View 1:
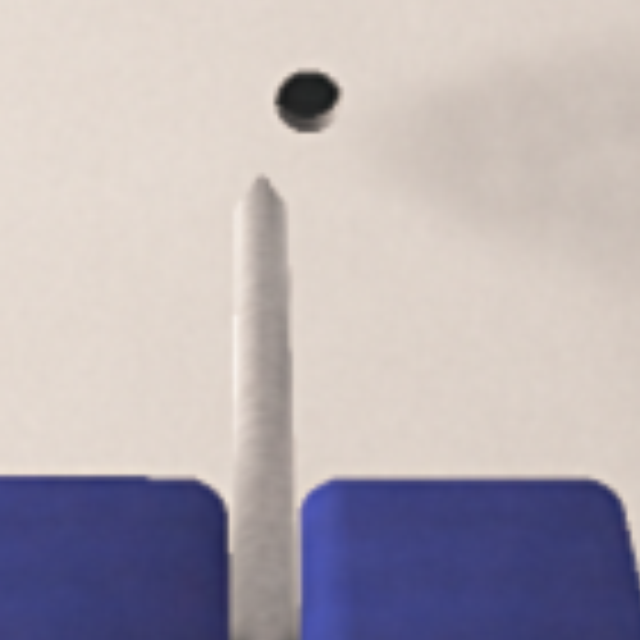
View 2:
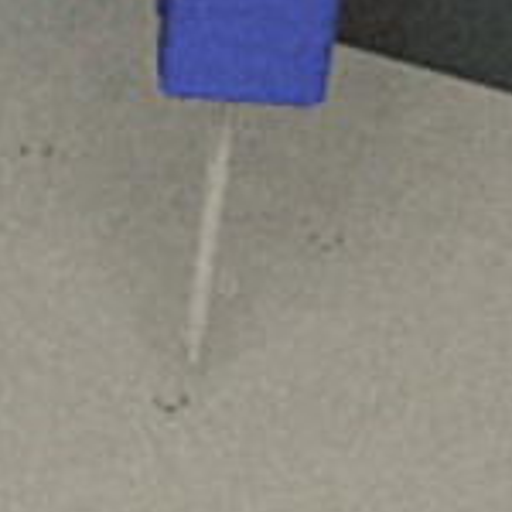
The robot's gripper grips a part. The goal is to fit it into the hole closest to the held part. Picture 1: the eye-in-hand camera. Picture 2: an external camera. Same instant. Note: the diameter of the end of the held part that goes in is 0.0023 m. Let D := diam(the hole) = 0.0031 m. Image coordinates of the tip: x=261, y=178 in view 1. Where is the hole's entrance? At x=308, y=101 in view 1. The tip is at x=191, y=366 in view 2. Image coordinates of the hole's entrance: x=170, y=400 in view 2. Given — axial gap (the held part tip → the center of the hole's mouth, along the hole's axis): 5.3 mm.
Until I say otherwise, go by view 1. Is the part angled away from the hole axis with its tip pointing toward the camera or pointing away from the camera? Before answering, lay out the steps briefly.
If it were straight, the part would be seen about 23° from end-on
It's seen about 27° from end-on
Its tail end leans 27 - 23 = 4° away from the camera, so its tip points toward the camera
Answer: toward
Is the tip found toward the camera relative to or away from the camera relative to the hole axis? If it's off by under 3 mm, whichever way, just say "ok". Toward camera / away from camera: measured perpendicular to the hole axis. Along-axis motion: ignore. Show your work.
View 1: tip at x=261, y=178, hole at x=308, y=101
View 2: tip at x=191, y=366, hole at x=170, y=400
Let g be the gap along the axis, d the offset away from view 1's camera, and s the offset to the right in view 1
s ≈ -2.2 mm
In view 1 it looks 3.3 mm out along the axis: 0.36 g + 0.93 d + 0.02 s = 3.3
In view 2 it looks 3.2 mm out along the axis: 0.83 g + 0.03 d + 0.56 s = 3.2
Solving: g = 5.3 mm, d = 1.6 mm
Answer: ok
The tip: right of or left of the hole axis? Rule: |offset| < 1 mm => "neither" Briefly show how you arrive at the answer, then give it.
Tip at x=261, y=178, hole at x=308, y=101
Gap along the axis ≈ 5.3 mm
Pushed straight in, it lands at x=261, y=134
Its miss has a component of 48.1 px left
Scale that way ≈ 21.54 px/mm
Offset = 48.1 / 21.54 = 2.2 mm
Answer: left
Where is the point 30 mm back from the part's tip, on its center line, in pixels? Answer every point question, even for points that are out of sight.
x=264, y=569
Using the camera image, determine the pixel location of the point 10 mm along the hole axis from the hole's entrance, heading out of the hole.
x=312, y=186
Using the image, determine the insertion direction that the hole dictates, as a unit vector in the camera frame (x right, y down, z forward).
[0.08, -0.41, 0.91]
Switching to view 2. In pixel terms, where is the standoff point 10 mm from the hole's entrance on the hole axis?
x=175, y=308
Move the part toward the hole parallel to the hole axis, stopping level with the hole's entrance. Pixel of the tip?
x=188, y=414
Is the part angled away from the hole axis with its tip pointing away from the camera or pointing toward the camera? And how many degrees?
0 deg
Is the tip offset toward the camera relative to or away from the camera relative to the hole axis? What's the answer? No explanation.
toward
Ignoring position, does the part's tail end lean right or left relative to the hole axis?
right
